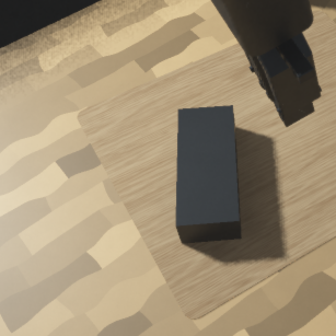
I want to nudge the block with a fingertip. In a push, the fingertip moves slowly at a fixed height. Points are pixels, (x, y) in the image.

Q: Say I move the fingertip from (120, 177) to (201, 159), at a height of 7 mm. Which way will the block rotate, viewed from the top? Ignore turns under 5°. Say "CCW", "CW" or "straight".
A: CW
